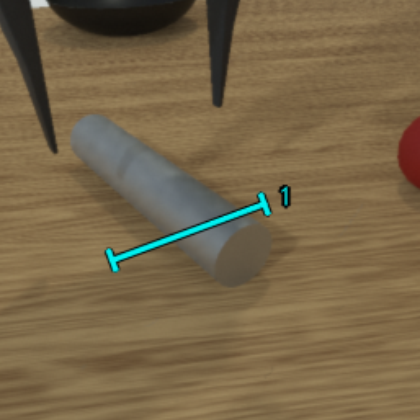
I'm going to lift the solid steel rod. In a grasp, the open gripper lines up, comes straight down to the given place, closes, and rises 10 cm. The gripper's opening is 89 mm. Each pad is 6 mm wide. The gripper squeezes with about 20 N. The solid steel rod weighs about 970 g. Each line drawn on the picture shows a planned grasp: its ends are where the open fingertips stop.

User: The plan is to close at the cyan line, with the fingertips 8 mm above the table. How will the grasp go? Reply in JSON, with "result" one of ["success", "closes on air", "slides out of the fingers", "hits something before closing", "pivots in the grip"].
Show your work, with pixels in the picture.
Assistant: Open fingertips: (112, 260) and (264, 204)
Way in: clear.
The fingers overlap it by 24 mm from their tips.
Width at the pads: 31 mm
Once gripped, the pads press on it head-on.
Weight: about 970 g
Center of mass: (153, 185), 38 mm horizontally from the middle of where it's gripped
That's more twist than the pads can resist.
Answer: {"result": "pivots in the grip"}
